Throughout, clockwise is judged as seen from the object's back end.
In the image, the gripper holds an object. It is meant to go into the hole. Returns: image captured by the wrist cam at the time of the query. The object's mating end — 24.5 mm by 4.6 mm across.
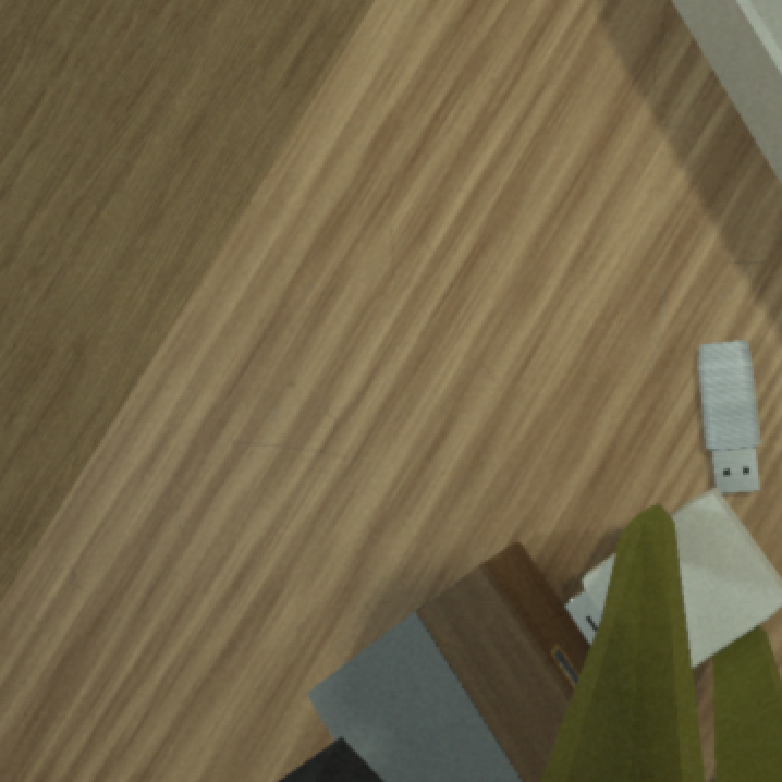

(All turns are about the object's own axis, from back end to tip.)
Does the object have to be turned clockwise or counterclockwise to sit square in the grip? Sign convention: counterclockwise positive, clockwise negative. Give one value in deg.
16
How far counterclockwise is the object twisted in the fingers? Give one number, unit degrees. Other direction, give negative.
-16
